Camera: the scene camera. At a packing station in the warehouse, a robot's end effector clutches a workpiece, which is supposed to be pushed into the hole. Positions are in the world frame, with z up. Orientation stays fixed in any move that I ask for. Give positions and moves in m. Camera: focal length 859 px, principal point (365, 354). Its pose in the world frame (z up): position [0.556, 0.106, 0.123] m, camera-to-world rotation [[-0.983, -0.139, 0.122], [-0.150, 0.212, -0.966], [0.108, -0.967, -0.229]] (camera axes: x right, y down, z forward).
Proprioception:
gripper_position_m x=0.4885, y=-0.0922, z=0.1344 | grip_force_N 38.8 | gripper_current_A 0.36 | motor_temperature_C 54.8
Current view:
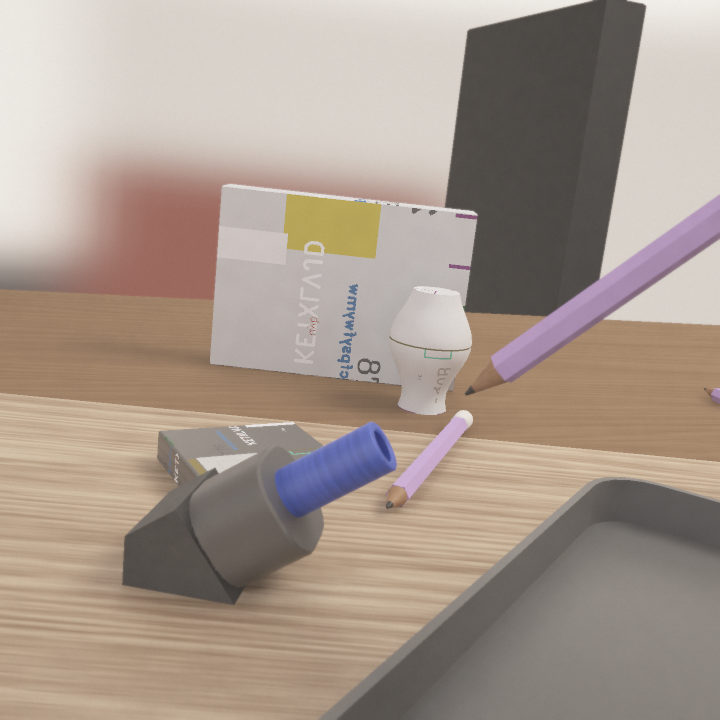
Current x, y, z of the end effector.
x=0.4885, y=-0.0922, z=0.1344
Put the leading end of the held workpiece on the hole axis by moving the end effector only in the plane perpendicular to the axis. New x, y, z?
x=0.4878, y=-0.0876, z=0.1335
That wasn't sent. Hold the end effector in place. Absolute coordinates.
x=0.4885, y=-0.0922, z=0.1344
